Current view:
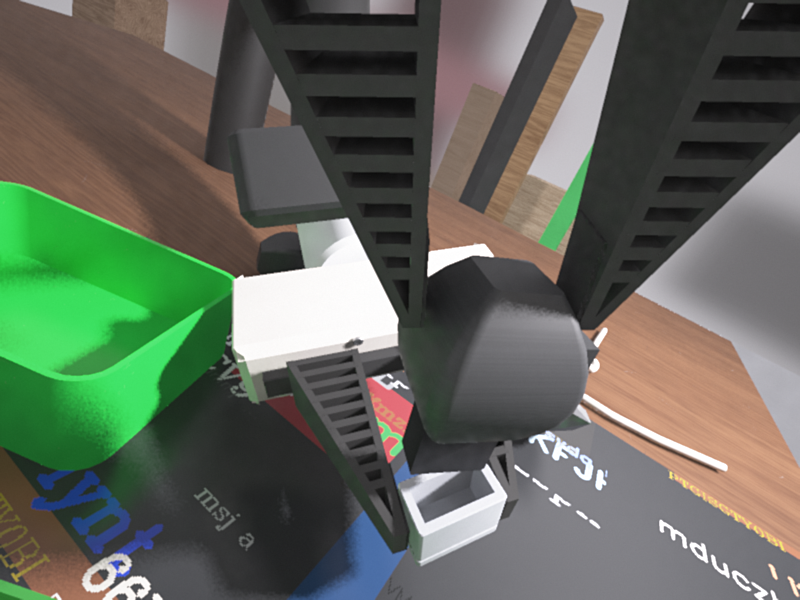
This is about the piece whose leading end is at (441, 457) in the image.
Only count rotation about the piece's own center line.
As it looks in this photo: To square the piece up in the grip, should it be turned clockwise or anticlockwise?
clockwise
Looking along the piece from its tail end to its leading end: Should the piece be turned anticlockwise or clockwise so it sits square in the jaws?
clockwise
